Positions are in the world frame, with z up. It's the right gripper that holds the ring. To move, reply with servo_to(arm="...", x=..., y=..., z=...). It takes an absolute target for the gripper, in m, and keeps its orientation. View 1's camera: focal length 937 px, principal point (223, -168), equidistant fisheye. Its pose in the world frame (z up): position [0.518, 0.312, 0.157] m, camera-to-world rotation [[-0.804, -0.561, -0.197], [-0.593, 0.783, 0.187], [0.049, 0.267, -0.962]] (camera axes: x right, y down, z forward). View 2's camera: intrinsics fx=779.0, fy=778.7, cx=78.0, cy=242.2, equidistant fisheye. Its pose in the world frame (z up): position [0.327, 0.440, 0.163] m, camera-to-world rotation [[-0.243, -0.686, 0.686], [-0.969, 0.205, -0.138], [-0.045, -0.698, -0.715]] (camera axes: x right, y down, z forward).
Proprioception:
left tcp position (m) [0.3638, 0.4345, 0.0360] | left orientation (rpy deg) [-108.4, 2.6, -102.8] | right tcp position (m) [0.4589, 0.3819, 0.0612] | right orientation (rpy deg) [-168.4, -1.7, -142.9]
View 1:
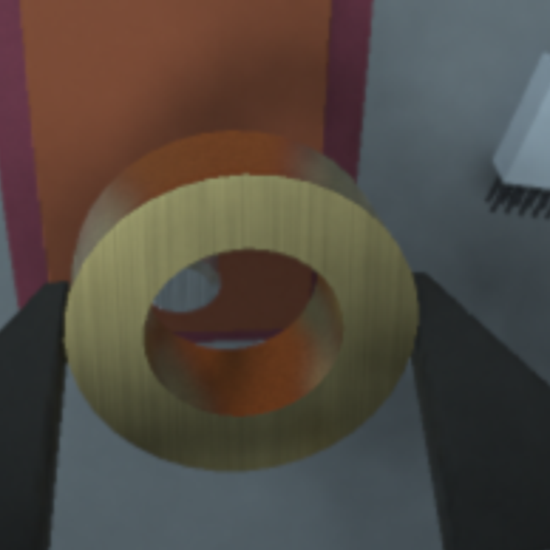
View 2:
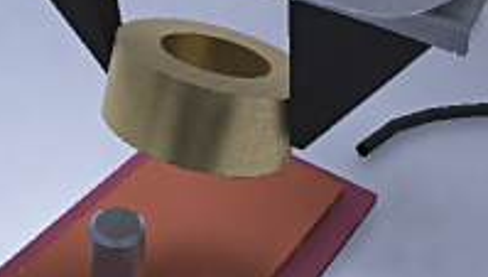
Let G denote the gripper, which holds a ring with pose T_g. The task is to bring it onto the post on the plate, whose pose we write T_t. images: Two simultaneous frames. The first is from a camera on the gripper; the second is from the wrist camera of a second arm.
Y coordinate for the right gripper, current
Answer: 0.3819 m
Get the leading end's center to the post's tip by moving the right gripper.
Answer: servo_to(arm="right", x=0.4527, y=0.4029, z=0.0425)
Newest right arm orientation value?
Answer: [-168.4, -1.7, -142.9]
